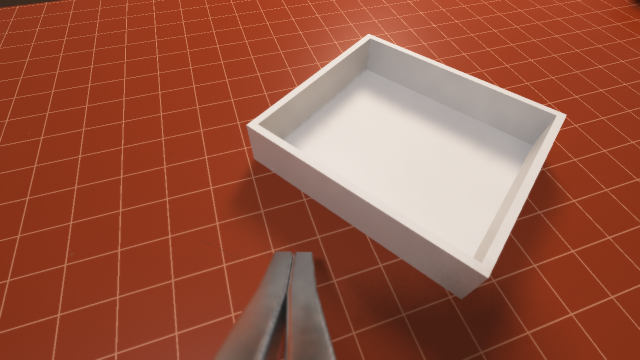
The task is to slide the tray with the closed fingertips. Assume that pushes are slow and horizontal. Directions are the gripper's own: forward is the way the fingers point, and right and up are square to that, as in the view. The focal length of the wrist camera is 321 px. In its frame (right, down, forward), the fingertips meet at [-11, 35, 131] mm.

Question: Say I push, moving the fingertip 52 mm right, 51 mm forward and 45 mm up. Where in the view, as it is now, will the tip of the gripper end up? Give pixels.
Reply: [398, 145]

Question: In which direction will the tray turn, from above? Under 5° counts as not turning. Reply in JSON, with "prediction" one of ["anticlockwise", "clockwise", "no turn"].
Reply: {"prediction": "no turn"}

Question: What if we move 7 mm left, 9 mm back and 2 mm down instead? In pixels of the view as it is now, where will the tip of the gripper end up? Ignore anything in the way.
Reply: [274, 280]

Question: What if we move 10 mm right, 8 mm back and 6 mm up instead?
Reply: [319, 260]
